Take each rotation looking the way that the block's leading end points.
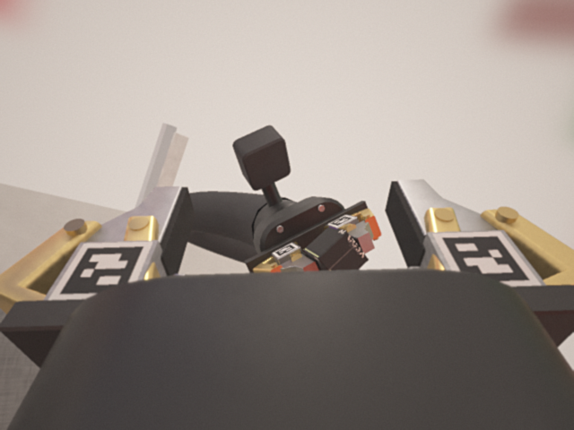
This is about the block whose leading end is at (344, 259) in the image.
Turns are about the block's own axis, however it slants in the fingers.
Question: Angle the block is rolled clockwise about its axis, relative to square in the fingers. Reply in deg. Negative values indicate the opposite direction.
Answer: 16
